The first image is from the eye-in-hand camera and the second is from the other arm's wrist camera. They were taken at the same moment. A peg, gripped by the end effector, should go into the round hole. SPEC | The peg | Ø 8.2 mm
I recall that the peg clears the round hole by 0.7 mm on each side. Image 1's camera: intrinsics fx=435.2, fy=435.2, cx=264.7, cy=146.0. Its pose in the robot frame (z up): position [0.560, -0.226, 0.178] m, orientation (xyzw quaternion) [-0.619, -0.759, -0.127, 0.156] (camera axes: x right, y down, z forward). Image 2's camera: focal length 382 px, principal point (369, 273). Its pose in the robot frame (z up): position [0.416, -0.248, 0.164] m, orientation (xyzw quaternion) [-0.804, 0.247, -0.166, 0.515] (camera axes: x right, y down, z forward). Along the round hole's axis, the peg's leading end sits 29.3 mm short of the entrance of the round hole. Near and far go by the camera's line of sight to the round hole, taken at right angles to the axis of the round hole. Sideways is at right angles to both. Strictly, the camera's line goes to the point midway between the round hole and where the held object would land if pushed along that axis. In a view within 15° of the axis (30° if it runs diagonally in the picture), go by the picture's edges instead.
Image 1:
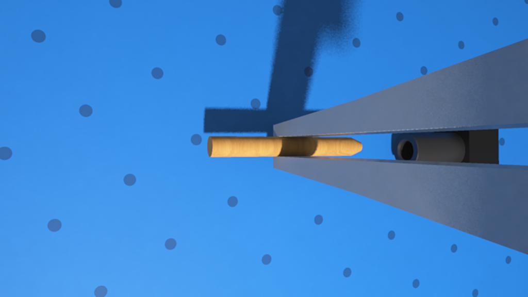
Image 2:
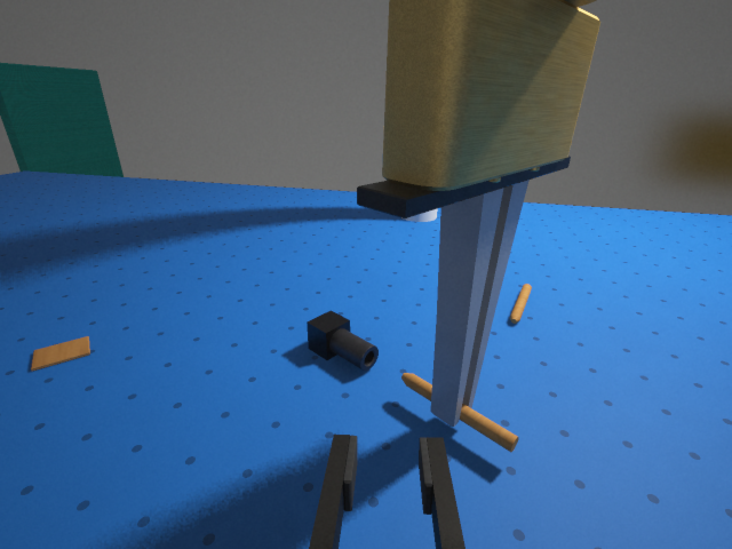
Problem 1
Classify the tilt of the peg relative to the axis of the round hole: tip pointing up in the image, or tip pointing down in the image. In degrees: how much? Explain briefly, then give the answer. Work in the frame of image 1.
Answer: Tip at (359, 146)
50 mm back along its center line: (255, 146)
If it were straight, that would be at (256, 148)
The difference has a component of 2.2 px up in the image
At about 2.47 px/mm, that's 2.2 / 2.47 = 0.9 mm
Its rear end leans asin(0.9 / 50) = 1° that way, so its tip points down in the image
Answer: 1 degree down

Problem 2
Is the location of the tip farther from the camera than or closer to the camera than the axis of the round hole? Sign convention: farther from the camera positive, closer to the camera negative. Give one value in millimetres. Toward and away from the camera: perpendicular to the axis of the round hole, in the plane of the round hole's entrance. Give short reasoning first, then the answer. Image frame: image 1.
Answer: Image 1: tip at (359, 146), round hole at (405, 150)
Image 2: tip at (403, 375), round hole at (370, 358)
Let g be the gap along the axis, d the offset away from image 1's camera, and s the offset downward in image 1
s ≈ -2.4 mm
In image 1 it looks 19.4 mm out along the axis: 0.75 g + 0.66 d = 19.4
In image 2 it looks -1.1 mm across the axis (down is positive): 0.69 d - 0.73 s = -1.1
Solving: g = 29.5 mm, d = -4.1 mm
Answer: -4.1

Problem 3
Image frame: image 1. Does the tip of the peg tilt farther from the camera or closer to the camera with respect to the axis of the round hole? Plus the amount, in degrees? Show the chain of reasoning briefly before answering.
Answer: If it were straight, the peg would be seen about 55° from end-on
It's seen about 56° from end-on
Its rear end leans 56 - 55 = 1° farther from the camera, so its tip points closer to the camera
Answer: 1 degree closer
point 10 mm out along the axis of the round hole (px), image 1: (388, 151)
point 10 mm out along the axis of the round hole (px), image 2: (381, 365)
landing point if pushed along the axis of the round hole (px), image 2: (367, 355)
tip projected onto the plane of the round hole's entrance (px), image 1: (411, 145)
